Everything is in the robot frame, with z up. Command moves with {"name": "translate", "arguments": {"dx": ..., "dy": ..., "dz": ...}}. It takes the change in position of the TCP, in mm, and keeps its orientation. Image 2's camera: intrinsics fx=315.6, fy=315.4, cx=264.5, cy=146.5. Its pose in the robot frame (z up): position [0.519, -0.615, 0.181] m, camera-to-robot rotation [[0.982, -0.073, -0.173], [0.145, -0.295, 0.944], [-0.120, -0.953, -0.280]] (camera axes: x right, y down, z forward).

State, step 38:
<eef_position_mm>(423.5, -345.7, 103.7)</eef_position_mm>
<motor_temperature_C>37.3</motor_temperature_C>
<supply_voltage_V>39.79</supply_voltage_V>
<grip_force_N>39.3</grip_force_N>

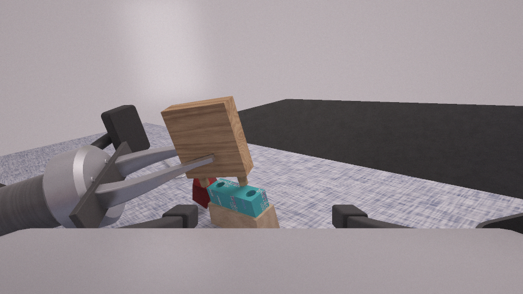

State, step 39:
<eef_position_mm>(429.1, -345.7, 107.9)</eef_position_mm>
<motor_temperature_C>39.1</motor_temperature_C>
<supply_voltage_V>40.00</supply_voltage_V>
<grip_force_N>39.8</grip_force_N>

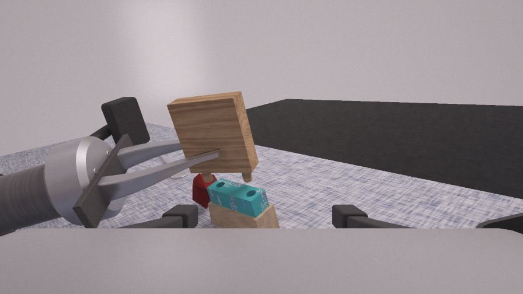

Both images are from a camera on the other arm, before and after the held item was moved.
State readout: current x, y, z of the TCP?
(429.1, -345.7, 107.9)
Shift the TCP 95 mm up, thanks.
{"name": "translate", "arguments": {"dx": 0.0, "dy": 0.0, "dz": 95.0}}
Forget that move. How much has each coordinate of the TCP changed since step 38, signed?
(5.6, 0.0, 4.2)
